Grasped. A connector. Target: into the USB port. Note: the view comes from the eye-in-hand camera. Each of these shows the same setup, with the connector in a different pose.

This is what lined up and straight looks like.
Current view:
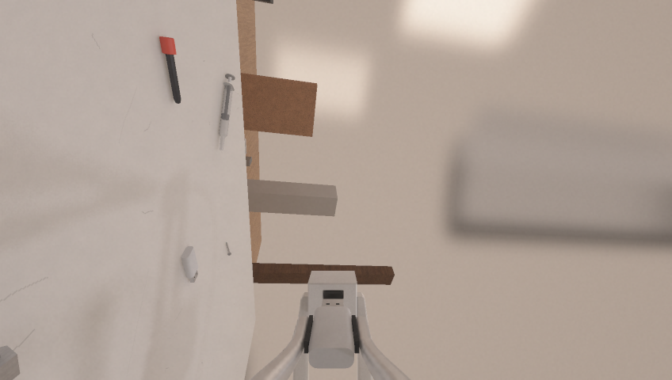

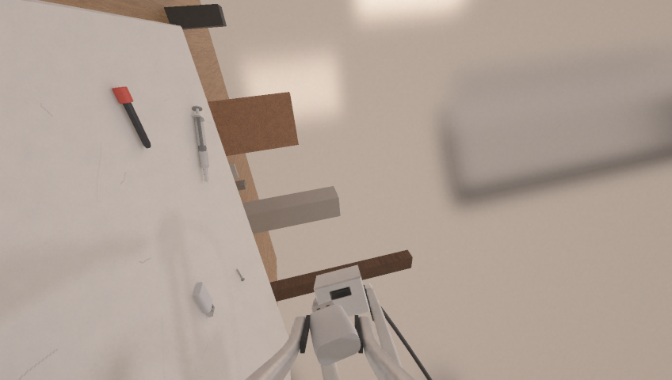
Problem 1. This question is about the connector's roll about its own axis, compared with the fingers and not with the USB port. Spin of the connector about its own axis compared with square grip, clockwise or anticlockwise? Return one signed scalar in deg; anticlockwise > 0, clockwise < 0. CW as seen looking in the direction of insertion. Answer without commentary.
15
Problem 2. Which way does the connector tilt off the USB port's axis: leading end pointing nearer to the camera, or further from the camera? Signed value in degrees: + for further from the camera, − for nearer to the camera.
7
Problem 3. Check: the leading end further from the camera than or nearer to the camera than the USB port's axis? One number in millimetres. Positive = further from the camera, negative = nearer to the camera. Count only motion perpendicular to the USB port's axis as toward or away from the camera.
3.1
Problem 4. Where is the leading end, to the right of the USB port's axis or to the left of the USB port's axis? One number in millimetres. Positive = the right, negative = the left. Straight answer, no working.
-10.2
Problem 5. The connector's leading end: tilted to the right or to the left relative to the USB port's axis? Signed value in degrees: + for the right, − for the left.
-11
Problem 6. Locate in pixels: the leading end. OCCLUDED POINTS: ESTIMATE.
(322, 307)
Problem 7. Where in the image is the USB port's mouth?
(340, 293)
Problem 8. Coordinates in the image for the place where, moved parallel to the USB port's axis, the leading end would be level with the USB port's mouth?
(323, 297)
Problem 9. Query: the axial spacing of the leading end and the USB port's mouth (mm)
12.6 mm

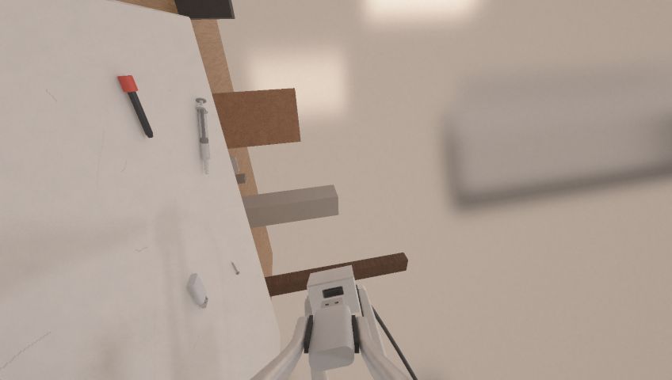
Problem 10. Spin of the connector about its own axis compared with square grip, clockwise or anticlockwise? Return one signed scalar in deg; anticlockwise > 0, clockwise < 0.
12
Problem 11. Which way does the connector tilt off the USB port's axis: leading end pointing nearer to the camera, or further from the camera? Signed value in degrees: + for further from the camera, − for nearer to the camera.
0
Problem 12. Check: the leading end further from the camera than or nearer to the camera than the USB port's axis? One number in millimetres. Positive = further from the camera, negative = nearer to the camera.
0.1
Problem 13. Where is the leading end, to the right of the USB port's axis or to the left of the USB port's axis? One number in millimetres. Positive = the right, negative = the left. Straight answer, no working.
0.0
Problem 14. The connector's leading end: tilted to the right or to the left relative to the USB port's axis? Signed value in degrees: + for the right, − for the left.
0
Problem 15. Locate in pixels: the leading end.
(332, 302)
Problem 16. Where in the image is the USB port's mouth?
(333, 292)
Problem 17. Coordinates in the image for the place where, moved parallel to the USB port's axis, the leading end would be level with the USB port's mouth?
(333, 292)
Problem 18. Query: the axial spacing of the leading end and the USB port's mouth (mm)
13.8 mm

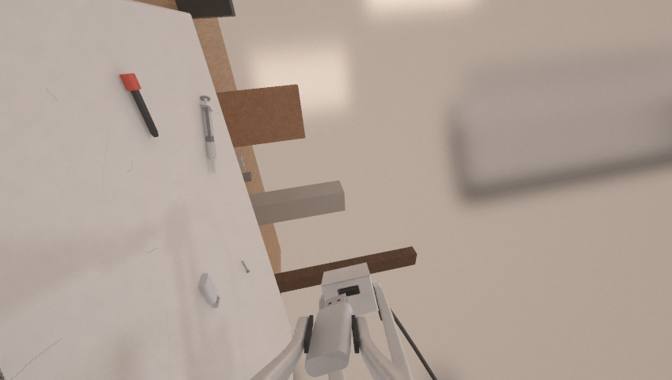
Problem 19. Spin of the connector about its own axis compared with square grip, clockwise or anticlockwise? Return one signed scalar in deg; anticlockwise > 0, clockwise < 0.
22
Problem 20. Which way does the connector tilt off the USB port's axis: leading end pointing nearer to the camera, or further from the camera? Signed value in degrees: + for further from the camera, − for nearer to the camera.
-4
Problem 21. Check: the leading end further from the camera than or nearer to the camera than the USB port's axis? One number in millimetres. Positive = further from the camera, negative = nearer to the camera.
1.3
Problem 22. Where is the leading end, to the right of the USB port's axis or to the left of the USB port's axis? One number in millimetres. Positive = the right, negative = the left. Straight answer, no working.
-7.0
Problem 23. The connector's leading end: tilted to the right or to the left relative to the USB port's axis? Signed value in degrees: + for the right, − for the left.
4
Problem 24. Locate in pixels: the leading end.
(336, 299)
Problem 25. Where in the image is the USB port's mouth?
(348, 291)
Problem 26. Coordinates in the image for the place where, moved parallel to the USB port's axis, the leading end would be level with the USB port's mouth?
(337, 293)
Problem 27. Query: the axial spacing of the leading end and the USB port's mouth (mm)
7.7 mm

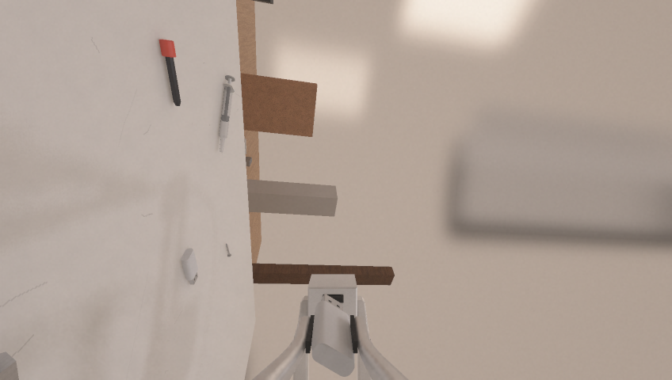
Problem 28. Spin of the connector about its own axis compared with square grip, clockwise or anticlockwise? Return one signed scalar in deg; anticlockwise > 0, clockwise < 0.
-32
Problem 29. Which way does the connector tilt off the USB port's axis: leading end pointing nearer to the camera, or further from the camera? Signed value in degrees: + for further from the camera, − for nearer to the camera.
-2
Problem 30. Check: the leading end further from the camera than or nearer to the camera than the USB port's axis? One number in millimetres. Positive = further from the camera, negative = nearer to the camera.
-2.9
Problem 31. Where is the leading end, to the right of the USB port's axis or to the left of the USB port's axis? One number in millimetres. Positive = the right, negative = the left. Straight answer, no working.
-0.7
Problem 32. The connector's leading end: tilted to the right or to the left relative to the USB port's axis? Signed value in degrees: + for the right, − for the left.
-2
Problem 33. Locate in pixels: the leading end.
(331, 302)
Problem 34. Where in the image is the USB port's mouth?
(333, 298)
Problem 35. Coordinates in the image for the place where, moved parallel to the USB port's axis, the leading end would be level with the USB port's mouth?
(332, 293)
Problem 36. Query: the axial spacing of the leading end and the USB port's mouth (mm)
11.0 mm

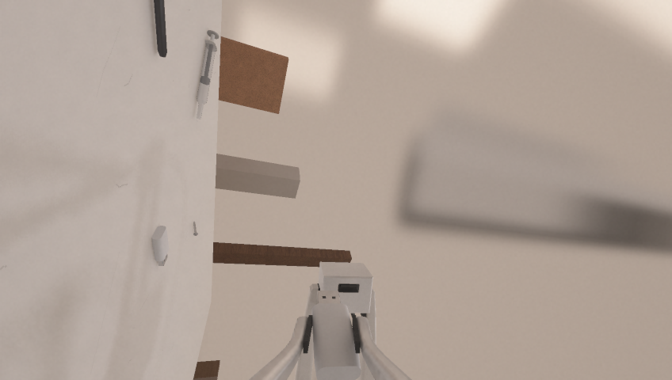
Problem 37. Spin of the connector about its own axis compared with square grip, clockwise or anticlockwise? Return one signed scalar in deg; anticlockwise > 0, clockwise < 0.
-7
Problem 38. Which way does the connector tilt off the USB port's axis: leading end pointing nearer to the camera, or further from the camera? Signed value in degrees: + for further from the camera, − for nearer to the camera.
-11
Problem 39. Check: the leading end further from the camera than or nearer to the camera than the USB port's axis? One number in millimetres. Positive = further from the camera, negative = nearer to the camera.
-4.8
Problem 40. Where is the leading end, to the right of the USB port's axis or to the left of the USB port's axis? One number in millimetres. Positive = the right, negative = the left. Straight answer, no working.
-12.5
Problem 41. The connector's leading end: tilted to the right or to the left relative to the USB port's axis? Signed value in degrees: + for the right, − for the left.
5
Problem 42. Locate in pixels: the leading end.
(327, 293)
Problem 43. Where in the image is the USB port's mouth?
(348, 288)
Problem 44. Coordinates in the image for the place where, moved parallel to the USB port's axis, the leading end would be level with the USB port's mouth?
(326, 289)
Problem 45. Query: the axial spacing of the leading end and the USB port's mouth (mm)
5.5 mm

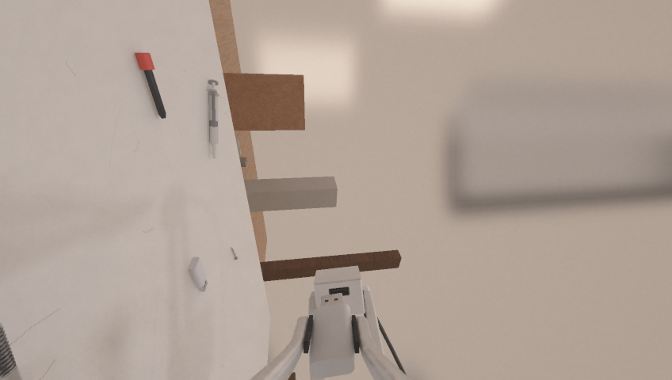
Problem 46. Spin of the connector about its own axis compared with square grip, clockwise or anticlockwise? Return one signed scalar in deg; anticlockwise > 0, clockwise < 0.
9
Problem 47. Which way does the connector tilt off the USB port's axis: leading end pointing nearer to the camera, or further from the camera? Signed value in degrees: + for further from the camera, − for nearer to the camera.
-7
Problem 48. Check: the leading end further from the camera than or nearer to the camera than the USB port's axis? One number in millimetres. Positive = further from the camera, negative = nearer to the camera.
-3.8
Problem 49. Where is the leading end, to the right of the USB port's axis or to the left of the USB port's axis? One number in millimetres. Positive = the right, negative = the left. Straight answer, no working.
-4.2
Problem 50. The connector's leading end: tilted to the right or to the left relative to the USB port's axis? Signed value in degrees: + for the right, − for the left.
-1
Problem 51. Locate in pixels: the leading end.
(332, 297)
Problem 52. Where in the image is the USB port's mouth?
(339, 291)
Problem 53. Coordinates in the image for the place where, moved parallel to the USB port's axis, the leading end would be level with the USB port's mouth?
(332, 286)
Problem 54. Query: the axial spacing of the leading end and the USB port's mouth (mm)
15.1 mm

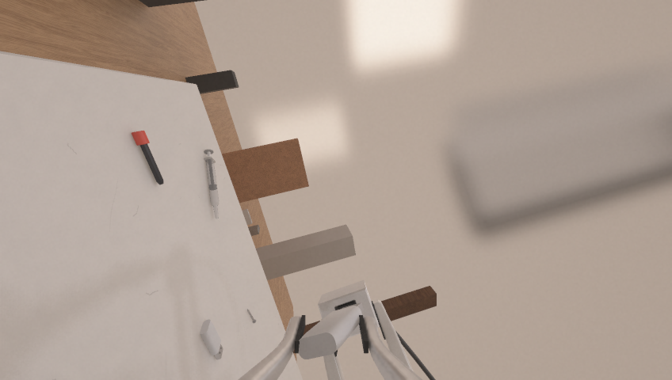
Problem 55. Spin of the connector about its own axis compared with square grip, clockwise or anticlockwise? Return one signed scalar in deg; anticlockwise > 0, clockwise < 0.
20
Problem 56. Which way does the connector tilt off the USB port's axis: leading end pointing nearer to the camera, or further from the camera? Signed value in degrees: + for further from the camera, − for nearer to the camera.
-2
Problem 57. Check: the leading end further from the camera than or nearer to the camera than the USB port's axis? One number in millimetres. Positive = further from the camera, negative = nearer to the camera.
-1.4
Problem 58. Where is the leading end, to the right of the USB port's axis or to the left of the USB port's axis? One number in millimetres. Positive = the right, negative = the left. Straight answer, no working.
4.0
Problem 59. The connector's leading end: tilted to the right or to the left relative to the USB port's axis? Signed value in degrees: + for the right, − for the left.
19
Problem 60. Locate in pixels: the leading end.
(353, 309)
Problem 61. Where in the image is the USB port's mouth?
(346, 308)
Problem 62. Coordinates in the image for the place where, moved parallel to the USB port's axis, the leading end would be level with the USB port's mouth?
(353, 305)
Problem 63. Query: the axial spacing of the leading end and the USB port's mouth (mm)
6.3 mm
